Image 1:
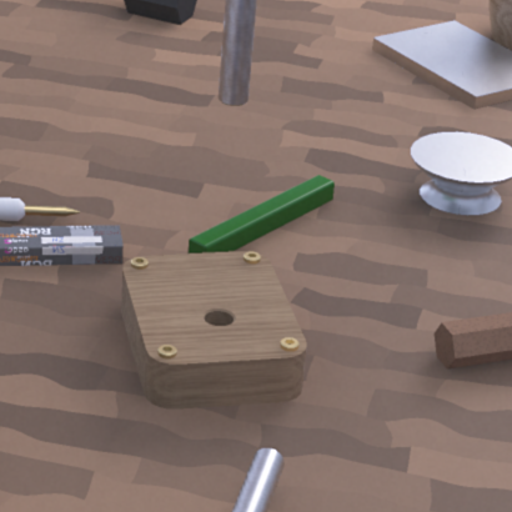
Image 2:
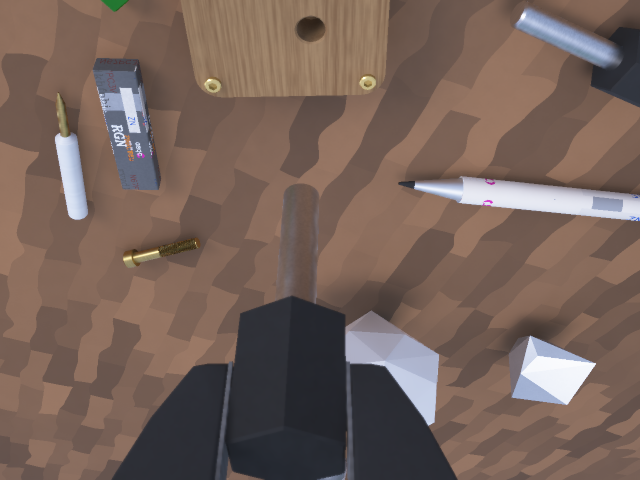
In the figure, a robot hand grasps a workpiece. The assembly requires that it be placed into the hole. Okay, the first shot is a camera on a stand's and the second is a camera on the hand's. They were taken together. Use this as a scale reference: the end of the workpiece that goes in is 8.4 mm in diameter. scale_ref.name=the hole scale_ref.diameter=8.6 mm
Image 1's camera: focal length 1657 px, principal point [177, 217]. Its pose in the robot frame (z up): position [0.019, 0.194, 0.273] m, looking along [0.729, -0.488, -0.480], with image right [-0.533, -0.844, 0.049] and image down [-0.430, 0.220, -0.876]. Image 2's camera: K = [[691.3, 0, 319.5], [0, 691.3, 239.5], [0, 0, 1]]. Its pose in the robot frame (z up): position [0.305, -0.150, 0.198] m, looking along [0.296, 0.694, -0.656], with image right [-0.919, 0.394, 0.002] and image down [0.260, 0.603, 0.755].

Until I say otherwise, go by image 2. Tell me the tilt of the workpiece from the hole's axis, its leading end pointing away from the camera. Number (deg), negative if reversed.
0.8

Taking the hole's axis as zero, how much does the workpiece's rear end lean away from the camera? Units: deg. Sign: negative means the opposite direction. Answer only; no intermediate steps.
-0.8

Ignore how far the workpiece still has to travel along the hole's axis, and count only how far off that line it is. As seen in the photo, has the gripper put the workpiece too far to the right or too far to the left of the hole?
It has put it too far to the left.

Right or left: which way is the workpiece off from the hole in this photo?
It's off to the left.

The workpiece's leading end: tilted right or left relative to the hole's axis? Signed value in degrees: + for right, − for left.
1.4
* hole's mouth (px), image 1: [219, 317]
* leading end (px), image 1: [232, 101]
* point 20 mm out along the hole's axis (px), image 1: [223, 258]
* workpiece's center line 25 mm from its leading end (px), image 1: [240, 14]
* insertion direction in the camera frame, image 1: [-0.05, 0.88, 0.48]
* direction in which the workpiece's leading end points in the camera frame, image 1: [-0.06, 0.89, 0.46]
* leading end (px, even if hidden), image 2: [301, 194]
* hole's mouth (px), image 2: [311, 30]
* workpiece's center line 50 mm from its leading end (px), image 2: [290, 383]
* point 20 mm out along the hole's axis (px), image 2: [310, 70]
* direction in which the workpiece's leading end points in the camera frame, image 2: [0.02, -0.74, 0.67]
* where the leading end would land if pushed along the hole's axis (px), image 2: [305, 30]
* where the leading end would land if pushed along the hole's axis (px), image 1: [217, 314]

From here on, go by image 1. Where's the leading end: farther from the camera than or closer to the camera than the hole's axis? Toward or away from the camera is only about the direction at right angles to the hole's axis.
farther

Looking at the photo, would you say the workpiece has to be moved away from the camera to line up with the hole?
No
